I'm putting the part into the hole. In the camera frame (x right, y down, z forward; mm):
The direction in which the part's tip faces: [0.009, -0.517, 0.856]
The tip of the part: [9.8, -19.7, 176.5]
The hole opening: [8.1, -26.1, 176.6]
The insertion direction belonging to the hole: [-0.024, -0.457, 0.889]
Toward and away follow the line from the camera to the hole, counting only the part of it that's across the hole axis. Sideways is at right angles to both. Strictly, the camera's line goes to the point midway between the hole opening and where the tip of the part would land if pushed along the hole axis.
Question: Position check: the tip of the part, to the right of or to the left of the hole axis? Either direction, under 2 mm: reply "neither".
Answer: neither
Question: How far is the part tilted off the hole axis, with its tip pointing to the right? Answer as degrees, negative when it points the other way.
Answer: +3
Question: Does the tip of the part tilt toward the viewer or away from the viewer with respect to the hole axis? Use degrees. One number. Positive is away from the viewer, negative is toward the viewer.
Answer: -3
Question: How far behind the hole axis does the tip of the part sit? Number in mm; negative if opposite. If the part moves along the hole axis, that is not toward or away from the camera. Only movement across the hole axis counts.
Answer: +6
